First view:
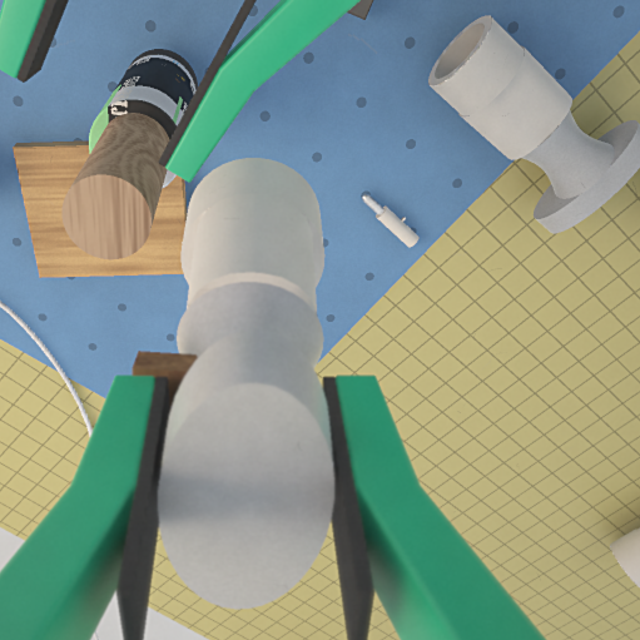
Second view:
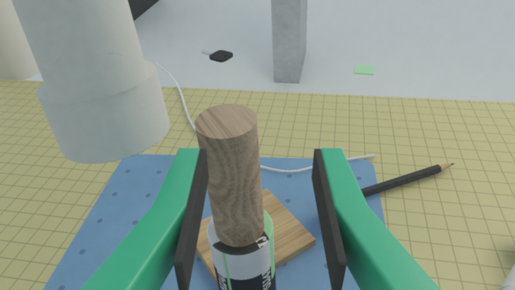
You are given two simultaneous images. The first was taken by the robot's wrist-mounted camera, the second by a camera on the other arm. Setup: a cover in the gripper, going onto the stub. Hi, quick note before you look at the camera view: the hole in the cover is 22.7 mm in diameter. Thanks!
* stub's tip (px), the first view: (106, 218)
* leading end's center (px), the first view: (253, 219)
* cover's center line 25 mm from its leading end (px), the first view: (251, 284)
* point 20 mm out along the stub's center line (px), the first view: (91, 254)
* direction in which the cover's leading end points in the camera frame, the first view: [0.02, -0.66, 0.75]
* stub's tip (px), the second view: (225, 120)
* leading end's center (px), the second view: (117, 135)
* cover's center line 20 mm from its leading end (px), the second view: (94, 65)
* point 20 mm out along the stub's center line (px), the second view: (218, 65)
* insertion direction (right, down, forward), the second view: [0.05, 0.78, 0.62]
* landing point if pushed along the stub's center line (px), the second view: (127, 164)
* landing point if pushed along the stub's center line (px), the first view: (253, 202)
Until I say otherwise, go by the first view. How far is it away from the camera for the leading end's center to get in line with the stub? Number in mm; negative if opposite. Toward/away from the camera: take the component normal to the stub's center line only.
12.1
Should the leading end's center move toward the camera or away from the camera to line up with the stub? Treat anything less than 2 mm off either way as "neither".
away
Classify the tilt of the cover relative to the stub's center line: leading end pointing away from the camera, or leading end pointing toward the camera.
toward
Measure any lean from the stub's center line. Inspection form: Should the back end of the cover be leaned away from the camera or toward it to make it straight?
The back end should be leaned 8° toward the camera.
